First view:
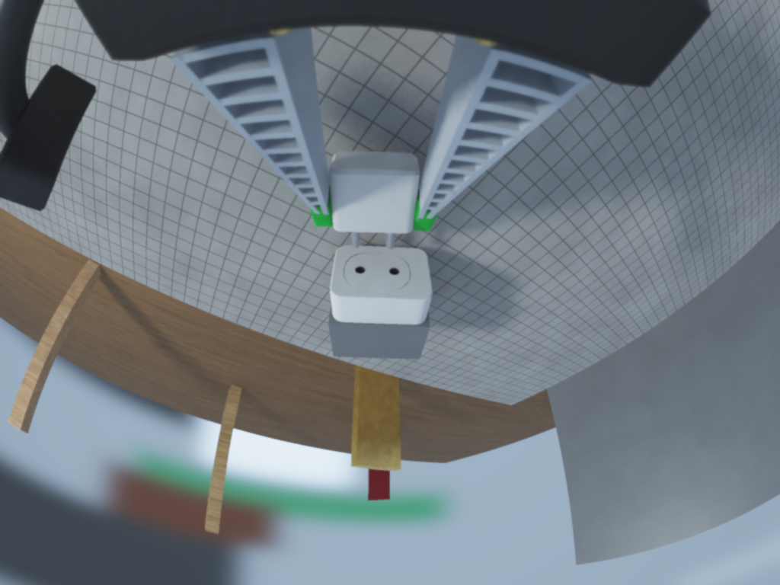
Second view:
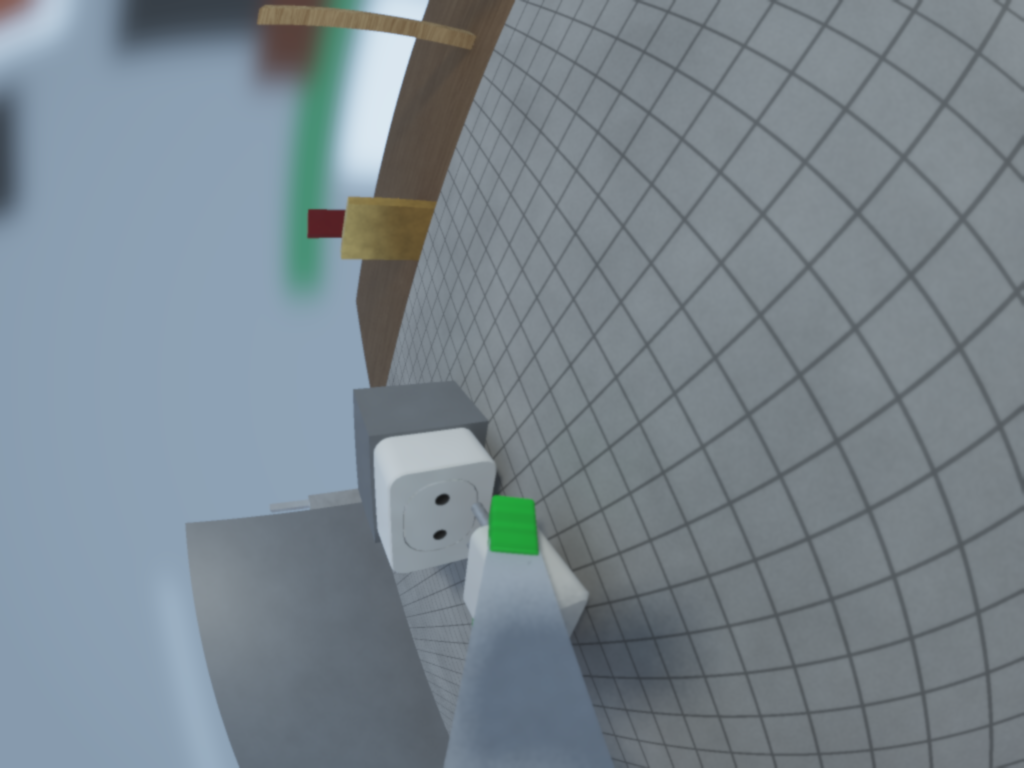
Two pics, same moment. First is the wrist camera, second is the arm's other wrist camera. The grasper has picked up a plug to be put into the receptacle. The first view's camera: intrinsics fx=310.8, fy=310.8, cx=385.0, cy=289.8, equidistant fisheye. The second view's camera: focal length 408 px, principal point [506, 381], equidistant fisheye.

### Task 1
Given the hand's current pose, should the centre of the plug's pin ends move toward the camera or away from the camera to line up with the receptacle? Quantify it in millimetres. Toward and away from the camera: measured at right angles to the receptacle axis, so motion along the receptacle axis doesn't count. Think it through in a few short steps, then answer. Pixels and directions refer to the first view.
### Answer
The first view: tip at [372, 246], receptacle at [377, 270]
The second view: tip at [473, 524], receptacle at [441, 518]
Let g be the gap along the axis, d the offset away from the first view's camera, and s the offset to the right in the first view
s ≈ -3.2 mm
In the first view it looks 13.1 mm out along the axis: 0.71 g + 0.71 d + 0.01 s = 13.1
In the second view it looks 9.3 mm across the axis (right is positive): 0.92 d - 0.39 s = 9.3
Solving: g = 9.7 mm, d = 8.8 mm
So: toward, 8.8 mm
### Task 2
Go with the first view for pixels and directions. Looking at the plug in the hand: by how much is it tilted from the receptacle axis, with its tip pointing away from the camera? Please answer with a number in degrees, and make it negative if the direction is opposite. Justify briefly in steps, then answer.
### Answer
Tip at [372, 246]
50 mm back along its center line: [374, 166]
If it were straight, that would be at [376, 164]
The difference has a component of 1.5 px toward the camera
At about 0.94 px/mm, that's 1.5 / 0.94 = 1.6 mm
Its rear end leans asin(1.6 / 50) = 2° that way, so its tip points away from the camera
So: +2
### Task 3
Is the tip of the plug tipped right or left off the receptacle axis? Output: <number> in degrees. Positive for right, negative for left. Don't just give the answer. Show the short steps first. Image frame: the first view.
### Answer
Tip at [372, 246]
50 mm back along its center line: [374, 166]
If it were straight, that would be at [376, 164]
The difference has a component of 2.1 px left
At about 2.21 px/mm, that's 2.1 / 2.21 = 1.0 mm
Its rear end leans asin(1.0 / 50) = 1° that way, so its tip points right
So: +1
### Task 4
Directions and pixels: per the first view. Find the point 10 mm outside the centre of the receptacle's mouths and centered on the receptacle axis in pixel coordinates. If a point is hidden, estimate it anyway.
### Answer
[378, 257]
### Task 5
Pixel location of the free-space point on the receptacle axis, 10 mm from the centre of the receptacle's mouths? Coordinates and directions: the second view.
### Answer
[450, 536]
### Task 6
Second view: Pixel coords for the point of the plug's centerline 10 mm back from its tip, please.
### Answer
[484, 543]
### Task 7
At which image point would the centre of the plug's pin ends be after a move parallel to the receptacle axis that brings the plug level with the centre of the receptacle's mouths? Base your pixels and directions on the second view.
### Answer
[463, 507]
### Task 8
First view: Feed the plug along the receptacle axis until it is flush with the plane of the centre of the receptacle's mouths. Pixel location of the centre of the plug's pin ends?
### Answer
[372, 259]
